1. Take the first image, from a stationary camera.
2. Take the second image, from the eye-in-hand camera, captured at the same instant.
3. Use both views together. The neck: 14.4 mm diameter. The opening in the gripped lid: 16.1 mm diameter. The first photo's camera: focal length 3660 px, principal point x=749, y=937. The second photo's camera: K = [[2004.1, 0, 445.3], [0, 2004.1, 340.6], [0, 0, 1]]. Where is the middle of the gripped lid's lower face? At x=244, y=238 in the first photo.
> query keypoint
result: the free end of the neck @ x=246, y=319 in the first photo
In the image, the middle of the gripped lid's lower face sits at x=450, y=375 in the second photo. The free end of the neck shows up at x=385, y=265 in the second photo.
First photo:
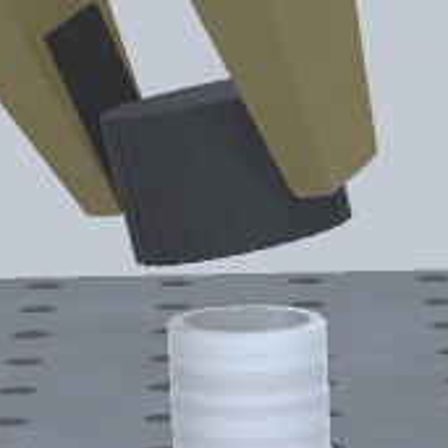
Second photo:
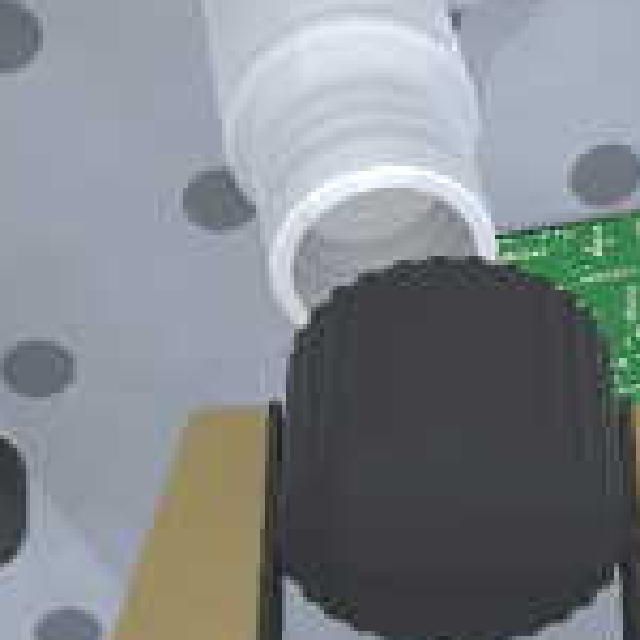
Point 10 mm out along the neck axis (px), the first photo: x=241, y=209
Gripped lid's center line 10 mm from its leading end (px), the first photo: x=217, y=128
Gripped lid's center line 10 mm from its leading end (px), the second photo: x=451, y=500
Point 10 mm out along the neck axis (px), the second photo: x=409, y=364
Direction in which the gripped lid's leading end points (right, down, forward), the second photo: [-0.01, -0.71, 0.71]
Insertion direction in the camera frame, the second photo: [-0.17, -0.62, 0.77]
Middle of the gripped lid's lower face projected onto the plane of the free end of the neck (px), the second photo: x=429, y=296
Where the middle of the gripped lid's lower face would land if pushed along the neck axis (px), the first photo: x=248, y=327
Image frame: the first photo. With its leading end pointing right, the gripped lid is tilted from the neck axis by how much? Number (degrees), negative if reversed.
11
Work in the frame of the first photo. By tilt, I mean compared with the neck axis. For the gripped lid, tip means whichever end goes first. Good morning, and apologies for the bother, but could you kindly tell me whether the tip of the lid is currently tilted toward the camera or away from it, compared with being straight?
Toward
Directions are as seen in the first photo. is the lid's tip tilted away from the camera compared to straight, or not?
no
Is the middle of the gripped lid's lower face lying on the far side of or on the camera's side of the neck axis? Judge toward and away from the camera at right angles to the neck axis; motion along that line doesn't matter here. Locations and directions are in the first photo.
Camera's side
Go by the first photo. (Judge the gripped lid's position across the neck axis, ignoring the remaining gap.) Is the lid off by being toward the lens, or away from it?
Toward the lens, 3.9 mm.
